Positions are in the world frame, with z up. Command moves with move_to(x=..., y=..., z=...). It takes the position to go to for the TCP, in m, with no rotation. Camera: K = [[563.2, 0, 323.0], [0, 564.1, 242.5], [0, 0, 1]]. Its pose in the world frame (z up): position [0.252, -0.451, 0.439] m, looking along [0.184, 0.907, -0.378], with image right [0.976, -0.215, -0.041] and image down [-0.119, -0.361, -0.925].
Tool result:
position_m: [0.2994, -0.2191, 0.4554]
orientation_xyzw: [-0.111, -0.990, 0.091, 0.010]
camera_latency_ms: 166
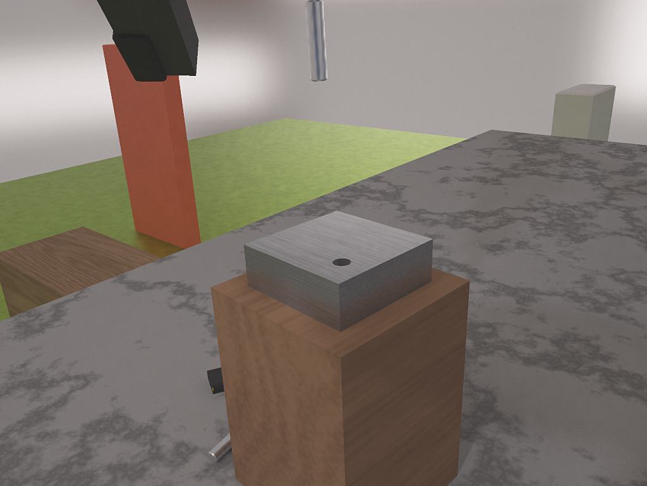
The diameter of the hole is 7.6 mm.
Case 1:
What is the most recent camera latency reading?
166 ms
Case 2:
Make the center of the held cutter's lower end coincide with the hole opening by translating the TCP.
move_to(x=0.2994, y=-0.2487, z=0.3869)
